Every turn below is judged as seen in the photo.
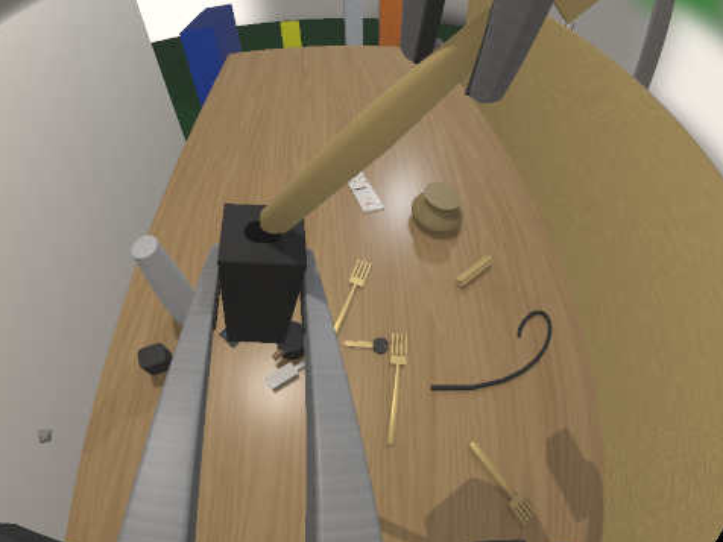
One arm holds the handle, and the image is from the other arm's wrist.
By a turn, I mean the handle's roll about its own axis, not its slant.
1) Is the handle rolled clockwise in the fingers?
yes

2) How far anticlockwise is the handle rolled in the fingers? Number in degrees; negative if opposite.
-19.9
